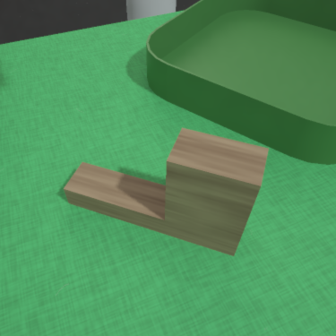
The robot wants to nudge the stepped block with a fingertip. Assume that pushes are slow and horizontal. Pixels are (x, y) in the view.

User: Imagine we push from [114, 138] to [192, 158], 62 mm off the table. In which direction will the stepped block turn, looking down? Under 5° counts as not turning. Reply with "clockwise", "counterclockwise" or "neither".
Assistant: neither

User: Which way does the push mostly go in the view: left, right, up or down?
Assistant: right
